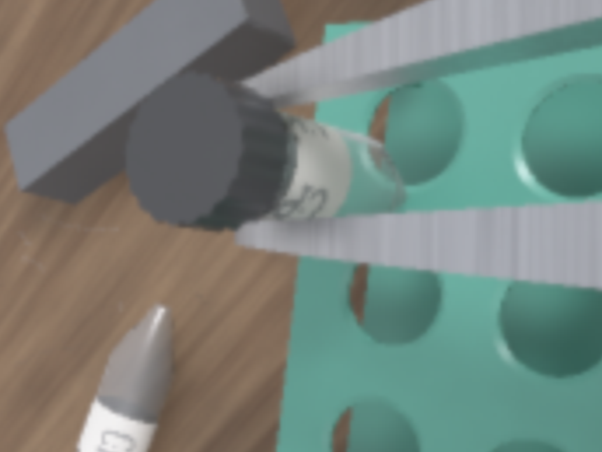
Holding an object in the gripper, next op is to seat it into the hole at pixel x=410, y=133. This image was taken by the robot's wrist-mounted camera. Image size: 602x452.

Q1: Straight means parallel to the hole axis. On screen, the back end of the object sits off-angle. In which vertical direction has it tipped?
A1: Up
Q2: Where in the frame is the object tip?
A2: [396, 196]
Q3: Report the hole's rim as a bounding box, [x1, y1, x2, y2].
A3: [364, 82, 459, 185]
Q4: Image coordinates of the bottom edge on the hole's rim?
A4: [399, 184]
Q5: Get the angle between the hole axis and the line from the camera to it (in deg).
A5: 29.6 degrees
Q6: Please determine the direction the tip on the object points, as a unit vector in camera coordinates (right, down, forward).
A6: [0.73, 0.06, 0.68]
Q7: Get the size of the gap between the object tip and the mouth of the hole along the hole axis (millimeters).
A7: 1.5 mm
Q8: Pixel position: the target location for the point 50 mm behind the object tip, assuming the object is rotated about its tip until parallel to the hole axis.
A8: [208, 173]
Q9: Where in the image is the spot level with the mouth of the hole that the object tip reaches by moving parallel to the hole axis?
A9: [400, 196]
